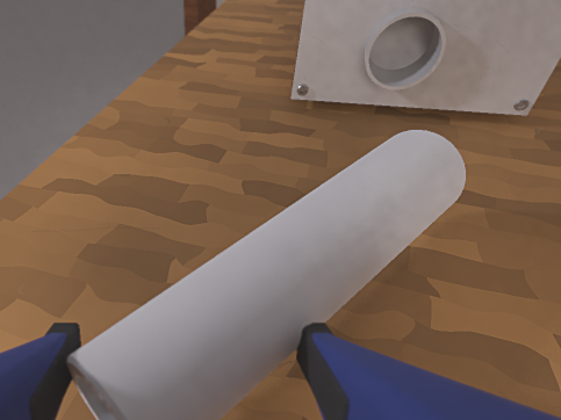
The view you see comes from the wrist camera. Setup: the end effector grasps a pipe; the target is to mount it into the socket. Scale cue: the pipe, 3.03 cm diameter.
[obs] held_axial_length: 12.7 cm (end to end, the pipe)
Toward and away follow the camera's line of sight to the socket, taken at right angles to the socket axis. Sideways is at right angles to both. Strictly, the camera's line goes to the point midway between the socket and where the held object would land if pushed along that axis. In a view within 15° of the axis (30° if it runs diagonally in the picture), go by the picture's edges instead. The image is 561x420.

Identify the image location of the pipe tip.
(416, 174)

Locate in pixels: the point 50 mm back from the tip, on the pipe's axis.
(329, 243)

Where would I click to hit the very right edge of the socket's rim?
(441, 36)

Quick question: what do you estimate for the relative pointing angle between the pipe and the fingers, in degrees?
54°

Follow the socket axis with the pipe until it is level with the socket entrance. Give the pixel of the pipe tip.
(392, 69)

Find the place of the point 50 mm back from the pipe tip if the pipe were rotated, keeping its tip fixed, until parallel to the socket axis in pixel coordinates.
(440, 280)

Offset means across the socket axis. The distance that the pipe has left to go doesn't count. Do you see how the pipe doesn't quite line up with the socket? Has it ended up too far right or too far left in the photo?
It's ended up too far left.

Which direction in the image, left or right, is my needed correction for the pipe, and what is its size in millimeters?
Right, 6.3 mm

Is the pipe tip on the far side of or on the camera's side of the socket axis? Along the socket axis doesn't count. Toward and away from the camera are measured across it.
far side
